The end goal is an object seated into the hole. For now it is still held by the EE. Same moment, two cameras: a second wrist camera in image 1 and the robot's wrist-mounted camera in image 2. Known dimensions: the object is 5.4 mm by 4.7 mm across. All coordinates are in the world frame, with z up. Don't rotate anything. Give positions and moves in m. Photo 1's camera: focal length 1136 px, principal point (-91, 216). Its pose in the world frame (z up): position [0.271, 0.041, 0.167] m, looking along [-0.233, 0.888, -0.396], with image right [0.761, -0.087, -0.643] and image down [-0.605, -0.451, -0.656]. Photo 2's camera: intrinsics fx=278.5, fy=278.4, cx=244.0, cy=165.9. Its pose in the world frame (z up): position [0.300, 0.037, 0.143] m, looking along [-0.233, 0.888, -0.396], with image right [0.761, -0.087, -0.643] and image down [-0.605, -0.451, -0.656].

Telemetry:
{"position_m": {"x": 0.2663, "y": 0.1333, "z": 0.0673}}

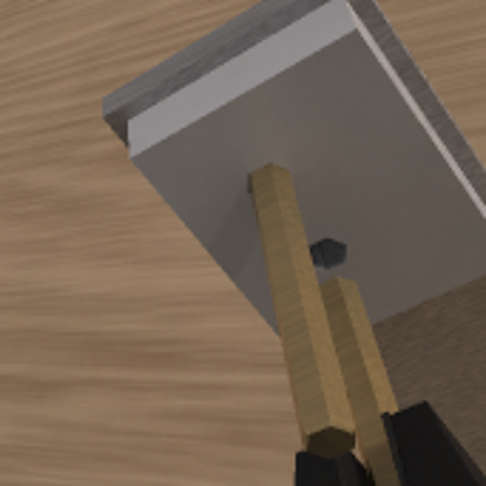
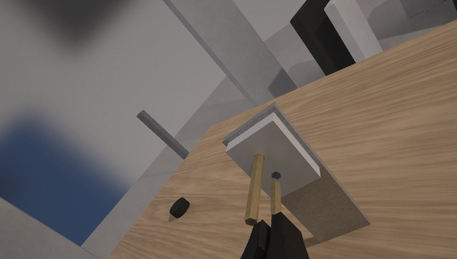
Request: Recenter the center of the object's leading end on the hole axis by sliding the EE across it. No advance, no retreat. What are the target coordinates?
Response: {"x": 0.2663, "y": 0.1333, "z": 0.0673}
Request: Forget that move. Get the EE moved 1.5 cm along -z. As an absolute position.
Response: {"x": 0.2663, "y": 0.1333, "z": 0.0523}
